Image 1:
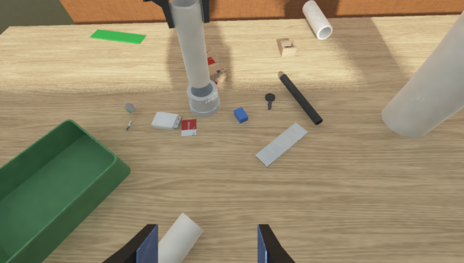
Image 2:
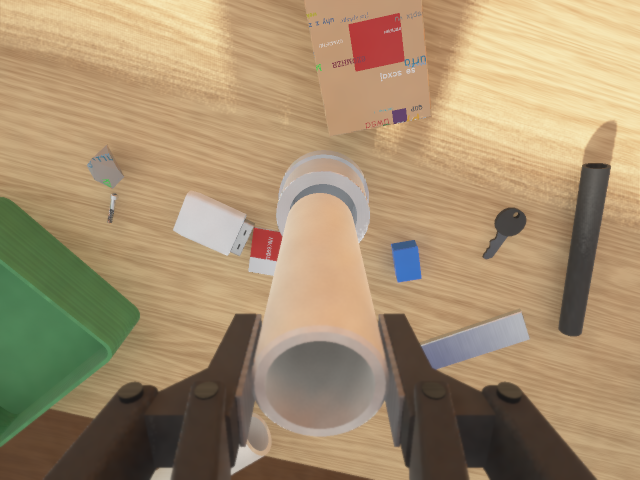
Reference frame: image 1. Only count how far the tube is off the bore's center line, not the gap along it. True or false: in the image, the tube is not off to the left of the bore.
False

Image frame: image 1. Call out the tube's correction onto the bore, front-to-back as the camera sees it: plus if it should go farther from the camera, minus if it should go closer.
-1.7 mm

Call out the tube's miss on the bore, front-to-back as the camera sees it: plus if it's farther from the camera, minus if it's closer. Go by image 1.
+1.7 mm

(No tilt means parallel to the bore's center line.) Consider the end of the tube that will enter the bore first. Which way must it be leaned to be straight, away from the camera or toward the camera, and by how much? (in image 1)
Away from the camera, 2°

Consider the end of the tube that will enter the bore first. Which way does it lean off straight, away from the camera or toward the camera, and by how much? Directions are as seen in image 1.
Toward the camera, 2°

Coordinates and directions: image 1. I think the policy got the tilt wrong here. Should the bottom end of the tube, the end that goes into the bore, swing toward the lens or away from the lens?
away
